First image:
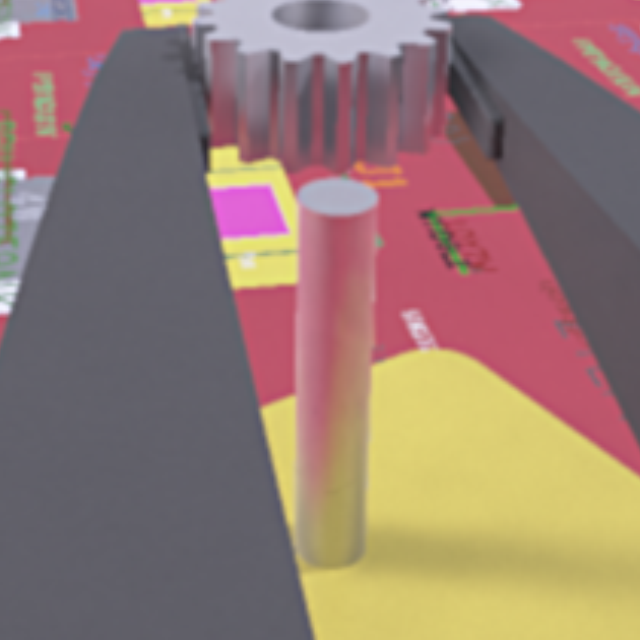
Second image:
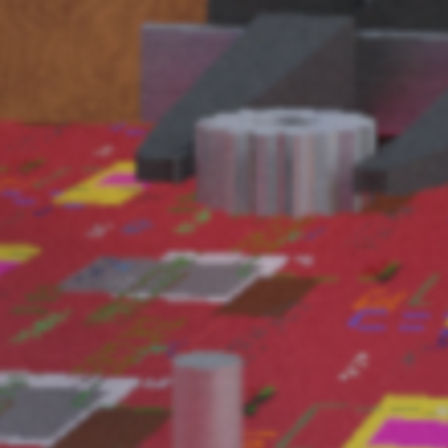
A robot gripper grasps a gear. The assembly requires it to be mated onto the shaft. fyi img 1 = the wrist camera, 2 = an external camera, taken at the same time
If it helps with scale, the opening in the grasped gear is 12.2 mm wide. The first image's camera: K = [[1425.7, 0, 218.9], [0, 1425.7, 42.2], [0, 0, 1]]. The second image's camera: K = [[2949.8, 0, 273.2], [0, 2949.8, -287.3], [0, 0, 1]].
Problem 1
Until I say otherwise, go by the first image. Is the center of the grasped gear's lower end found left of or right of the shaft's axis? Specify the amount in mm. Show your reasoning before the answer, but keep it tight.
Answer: Bottom at (319, 120), shaft at (337, 196)
Gap along the axis ≈ 23.2 mm
Pushed straight on, it lands at (316, 281)
Its miss has a component of 19.1 px left
Scale that way ≈ 7.21 px/mm
Offset = 19.1 / 7.21 = 2.6 mm
Final answer: left, 2.6 mm

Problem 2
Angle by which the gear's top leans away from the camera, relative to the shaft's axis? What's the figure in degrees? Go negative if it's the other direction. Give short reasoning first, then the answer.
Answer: Bottom at (319, 120)
10 mm back along its center line: (320, 45)
If it were straight, that would be at (320, 45)
The difference has a component of 0.0 px closer to the camera
At about 2.9 px/mm, that's 0.0 / 2.9 = 0.0 mm
Its top leans asin(0.0 / 10) = 0° that way
Final answer: 0

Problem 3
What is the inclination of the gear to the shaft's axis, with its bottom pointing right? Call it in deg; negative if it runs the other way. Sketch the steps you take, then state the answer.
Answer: Bottom at (319, 120)
10 mm back along its center line: (320, 45)
If it were straight, that would be at (320, 45)
The difference has a component of 0.0 px left
At about 8.15 px/mm, that's 0.0 / 8.15 = 0.0 mm
Its top leans asin(0.0 / 10) = 0° that way
Final answer: 0

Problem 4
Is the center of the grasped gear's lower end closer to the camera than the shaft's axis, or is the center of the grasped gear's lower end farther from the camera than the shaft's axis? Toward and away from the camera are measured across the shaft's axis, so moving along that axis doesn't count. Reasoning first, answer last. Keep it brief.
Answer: The first image: bottom at (319, 120), shaft at (337, 196)
The second image: bottom at (285, 201), shaft at (207, 360)
Let g be the gap along the axis, d the offset away from the first image's camera, and s the offset to the right in the first image
s ≈ -2.6 mm
In the first image it looks 9.4 mm out along the axis: 0.89 g + 0.45 d = 9.4
In the second image it looks 27.2 mm out along the axis: 0.98 g - 0.2 d + 0.1 s = 27.2
Solving: g = 23.0 mm, d = -24.6 mm
Final answer: closer
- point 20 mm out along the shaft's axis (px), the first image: (340, 70)
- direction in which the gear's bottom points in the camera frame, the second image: [0.00, 1.00, 0.01]
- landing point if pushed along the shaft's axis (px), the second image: (285, 332)
